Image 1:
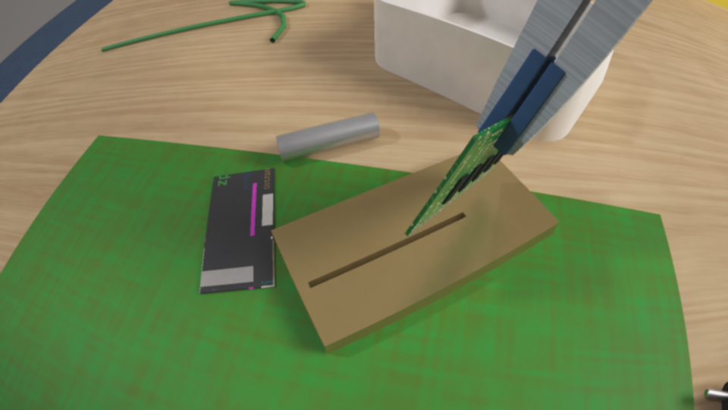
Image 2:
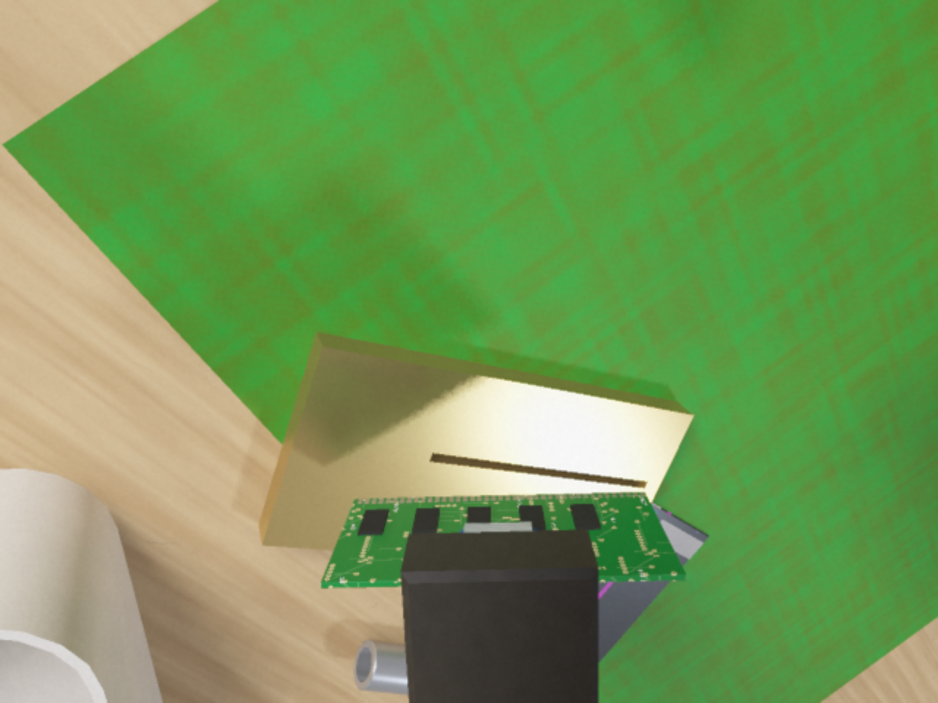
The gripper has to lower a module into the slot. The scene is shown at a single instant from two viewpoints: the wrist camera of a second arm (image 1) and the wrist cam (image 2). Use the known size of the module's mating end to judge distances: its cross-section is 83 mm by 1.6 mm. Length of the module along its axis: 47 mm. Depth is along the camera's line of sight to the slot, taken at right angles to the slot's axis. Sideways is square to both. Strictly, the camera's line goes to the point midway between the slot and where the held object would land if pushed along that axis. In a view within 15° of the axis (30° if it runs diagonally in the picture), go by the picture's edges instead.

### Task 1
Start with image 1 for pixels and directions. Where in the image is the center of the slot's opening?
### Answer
[392, 248]

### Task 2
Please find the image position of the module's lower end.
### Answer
[455, 196]

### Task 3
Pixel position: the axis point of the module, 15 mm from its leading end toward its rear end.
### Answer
[473, 172]

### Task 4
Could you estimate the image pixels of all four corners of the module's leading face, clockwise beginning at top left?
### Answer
[407, 231], [486, 170], [488, 172], [410, 234]

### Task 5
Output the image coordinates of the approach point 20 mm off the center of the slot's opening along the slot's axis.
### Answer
[393, 222]

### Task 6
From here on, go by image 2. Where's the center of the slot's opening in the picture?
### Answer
[546, 472]

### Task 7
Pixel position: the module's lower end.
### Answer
[498, 497]

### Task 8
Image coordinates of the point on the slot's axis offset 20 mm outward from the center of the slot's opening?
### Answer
[573, 508]

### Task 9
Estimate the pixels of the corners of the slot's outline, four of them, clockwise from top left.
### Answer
[433, 452], [647, 481], [644, 488], [430, 461]

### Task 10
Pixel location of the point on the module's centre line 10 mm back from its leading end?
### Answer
[499, 512]

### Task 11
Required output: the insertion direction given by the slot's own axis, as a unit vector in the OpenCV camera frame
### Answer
[-0.33, -0.42, 0.84]

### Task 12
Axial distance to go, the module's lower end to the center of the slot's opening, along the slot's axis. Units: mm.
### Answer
24 mm

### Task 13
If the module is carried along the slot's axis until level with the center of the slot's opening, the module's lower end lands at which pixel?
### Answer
[471, 452]

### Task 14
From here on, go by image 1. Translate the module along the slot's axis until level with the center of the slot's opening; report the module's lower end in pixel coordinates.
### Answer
[448, 229]

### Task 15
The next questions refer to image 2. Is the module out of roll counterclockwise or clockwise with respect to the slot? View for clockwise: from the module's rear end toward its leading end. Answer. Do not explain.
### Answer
Counterclockwise

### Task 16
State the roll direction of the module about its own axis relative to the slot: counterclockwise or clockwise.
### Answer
Counterclockwise

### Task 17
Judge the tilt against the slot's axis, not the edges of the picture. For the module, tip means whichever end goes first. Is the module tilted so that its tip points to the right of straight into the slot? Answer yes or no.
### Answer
yes

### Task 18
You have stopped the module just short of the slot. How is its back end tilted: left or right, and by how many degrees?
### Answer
Left, 11°

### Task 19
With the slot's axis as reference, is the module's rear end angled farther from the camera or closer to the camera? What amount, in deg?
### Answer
22 degrees closer

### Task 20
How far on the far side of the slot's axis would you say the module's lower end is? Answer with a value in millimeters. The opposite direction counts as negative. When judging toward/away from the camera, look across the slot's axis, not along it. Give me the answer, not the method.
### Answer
-25

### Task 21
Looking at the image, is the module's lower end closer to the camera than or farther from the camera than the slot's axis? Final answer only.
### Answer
Closer
